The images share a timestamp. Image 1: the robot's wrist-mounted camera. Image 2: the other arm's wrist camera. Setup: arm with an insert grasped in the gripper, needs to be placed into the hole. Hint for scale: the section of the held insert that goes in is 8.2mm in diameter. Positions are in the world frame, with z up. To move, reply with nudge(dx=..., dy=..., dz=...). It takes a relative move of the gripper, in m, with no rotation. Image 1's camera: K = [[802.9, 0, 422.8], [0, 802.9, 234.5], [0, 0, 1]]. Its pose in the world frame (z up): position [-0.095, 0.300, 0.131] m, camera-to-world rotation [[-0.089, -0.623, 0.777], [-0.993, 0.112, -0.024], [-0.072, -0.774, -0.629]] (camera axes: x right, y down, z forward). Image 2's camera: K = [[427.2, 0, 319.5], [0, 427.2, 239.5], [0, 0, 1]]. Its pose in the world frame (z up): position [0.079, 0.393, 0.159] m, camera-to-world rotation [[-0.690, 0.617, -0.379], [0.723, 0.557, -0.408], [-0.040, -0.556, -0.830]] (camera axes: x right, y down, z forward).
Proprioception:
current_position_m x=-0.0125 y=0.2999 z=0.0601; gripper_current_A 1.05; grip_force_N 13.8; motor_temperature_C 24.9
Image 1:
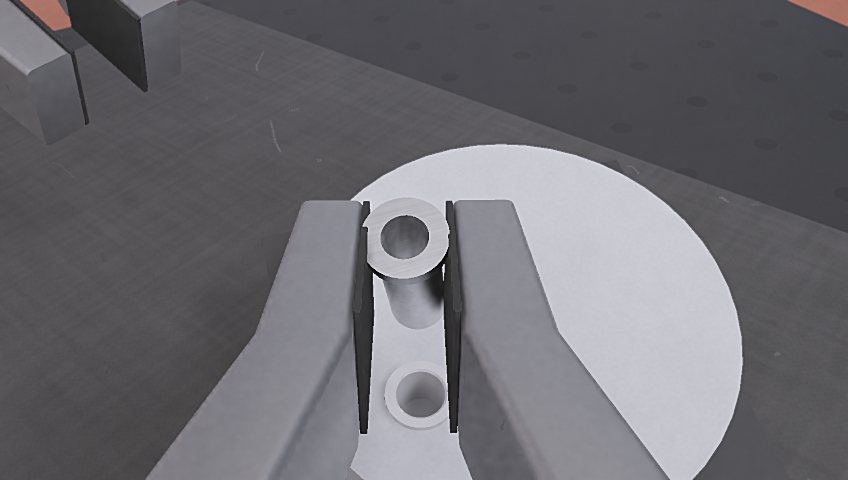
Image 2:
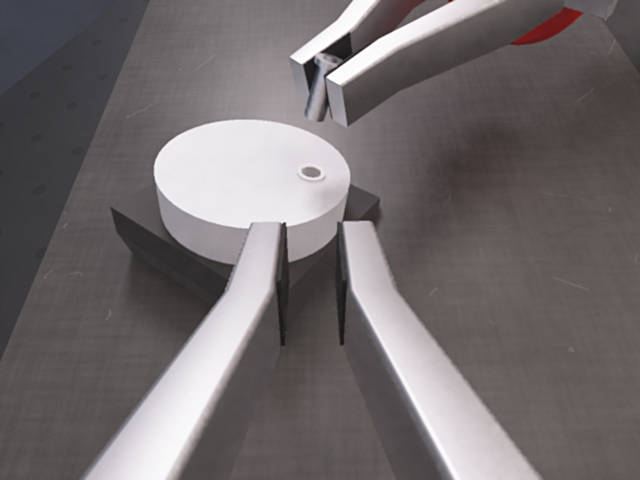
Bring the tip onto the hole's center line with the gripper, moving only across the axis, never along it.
nudge(dx=-0.0026, dy=-0.0001, dz=-0.0008)

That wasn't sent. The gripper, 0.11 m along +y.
nudge(dx=0.0000, dy=0.1100, dz=0.0000)

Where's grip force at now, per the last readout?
13.8 N
